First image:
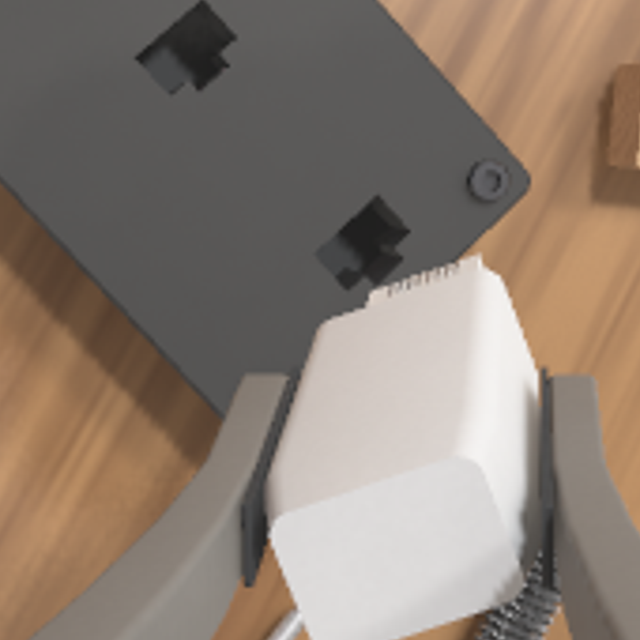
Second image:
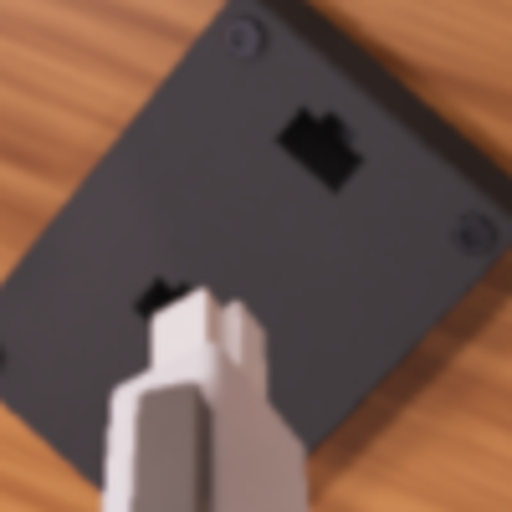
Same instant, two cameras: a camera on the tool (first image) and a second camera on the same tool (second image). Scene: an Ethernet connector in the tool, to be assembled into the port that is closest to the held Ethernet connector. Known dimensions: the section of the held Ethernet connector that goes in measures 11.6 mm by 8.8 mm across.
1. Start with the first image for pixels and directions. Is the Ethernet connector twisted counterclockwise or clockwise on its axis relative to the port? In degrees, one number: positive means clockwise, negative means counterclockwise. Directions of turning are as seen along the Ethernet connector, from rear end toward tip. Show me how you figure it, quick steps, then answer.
Across its tip, its midline runs from (382, 320) to (490, 283)
Matched to the port, that would run from (392, 336) to (479, 265)
So it's rolled about 21° clockwise
So: 21

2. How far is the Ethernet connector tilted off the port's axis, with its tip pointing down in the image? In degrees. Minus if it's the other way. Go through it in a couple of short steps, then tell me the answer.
Tip at (436, 301)
50 mm back along its center line: (398, 546)
If it were straight, that would be at (596, 369)
The difference has a component of 175.5 px down in the image
At about 14.34 px/mm, that's 175.5 / 14.34 = 12.2 mm
Its rear end leans asin(12.2 / 50) = 14° that way, so its tip points up in the image
So: -14
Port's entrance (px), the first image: (362, 242)
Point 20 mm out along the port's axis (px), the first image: (391, 252)
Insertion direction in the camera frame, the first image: [-0.28, 0.08, 0.96]
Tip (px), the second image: (209, 338)
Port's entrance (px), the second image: (319, 150)
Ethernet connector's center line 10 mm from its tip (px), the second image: (209, 393)
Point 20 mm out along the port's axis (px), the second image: (285, 188)
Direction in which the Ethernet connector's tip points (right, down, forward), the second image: [0.00, -0.46, 0.89]
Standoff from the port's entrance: 63.8 mm
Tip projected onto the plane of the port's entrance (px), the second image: (336, 178)
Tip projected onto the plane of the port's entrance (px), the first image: (330, 257)

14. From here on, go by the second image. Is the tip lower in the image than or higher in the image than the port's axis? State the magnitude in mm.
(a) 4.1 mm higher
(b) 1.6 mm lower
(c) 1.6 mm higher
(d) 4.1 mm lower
d

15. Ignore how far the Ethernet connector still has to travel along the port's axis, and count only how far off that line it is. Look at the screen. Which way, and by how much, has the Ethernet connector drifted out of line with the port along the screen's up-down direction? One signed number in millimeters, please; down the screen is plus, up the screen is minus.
+4.1 mm
